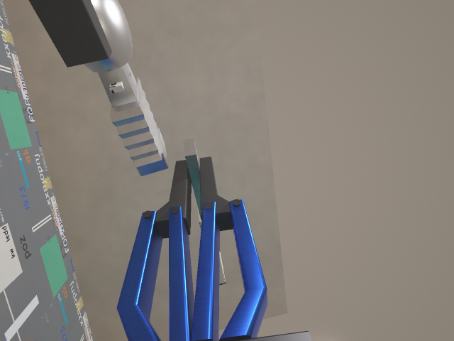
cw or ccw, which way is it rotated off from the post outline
ccw
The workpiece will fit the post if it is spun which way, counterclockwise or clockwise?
clockwise
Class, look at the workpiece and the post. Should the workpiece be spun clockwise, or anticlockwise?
clockwise
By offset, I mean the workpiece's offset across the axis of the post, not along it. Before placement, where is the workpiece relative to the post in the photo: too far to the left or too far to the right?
It's too far to the left.
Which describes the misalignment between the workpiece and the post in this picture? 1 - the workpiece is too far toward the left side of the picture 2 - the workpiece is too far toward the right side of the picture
1
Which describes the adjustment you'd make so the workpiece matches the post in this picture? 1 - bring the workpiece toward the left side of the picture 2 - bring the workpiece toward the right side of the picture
2
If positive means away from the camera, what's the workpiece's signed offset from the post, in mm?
-6.4 mm
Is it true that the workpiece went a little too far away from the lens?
No
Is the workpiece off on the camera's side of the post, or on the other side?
the camera's side
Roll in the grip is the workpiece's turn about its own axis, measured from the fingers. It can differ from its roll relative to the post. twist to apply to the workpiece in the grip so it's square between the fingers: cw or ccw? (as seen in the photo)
cw
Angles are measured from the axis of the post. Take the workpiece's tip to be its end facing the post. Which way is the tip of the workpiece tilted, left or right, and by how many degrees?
Right, 3 degrees
